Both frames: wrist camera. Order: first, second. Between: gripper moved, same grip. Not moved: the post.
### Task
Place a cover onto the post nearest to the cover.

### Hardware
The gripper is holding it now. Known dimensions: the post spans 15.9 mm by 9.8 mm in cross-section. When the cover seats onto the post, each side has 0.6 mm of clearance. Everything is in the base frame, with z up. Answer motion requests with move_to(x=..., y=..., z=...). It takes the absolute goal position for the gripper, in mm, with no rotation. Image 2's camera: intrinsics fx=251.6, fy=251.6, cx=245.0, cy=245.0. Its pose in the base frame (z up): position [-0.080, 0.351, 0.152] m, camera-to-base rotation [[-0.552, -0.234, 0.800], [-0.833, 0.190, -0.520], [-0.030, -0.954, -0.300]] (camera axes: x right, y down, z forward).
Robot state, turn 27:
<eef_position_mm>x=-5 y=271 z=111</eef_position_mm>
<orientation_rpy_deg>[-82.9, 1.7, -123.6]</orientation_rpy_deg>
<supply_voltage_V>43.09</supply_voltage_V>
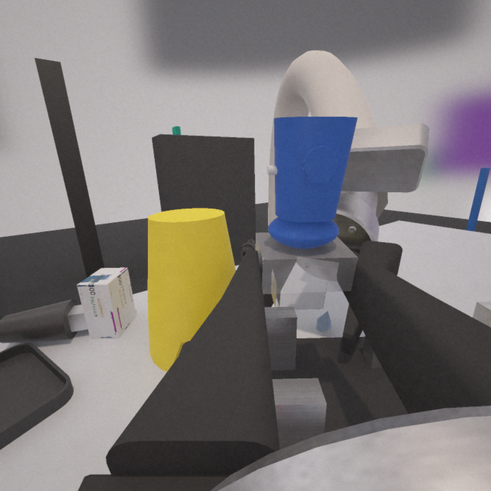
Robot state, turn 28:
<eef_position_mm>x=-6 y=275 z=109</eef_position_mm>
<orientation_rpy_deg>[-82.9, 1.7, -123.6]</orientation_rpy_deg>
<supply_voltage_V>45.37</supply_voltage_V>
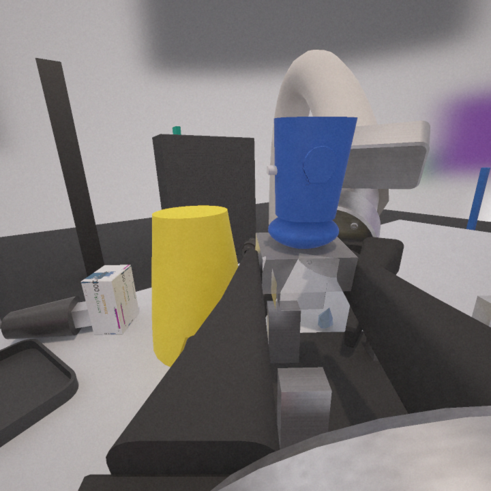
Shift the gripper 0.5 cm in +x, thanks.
move_to(x=-1, y=275, z=109)
